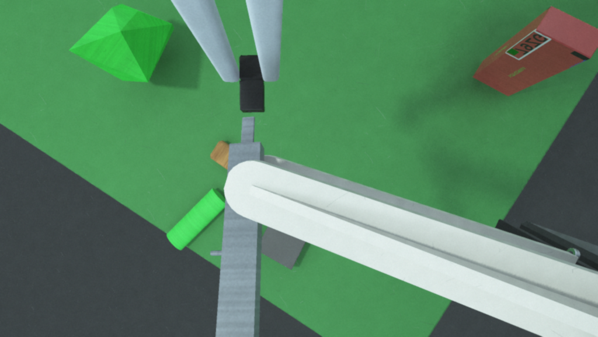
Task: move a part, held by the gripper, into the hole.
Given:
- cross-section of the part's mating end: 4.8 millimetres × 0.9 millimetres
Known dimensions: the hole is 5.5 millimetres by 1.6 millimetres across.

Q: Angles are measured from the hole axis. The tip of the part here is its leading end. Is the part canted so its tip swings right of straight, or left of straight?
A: Right

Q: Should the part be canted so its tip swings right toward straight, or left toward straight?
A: Left

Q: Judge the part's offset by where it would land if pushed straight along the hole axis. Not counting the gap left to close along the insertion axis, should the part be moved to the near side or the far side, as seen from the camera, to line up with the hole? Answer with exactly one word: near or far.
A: far

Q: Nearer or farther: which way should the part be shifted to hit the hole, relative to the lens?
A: Farther

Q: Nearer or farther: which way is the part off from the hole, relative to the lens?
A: Nearer

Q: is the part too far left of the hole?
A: yes

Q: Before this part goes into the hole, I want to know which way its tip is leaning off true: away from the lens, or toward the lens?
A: Away from the lens

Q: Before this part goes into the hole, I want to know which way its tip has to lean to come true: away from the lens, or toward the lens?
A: Toward the lens

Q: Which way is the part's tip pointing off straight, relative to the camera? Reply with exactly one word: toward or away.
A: away
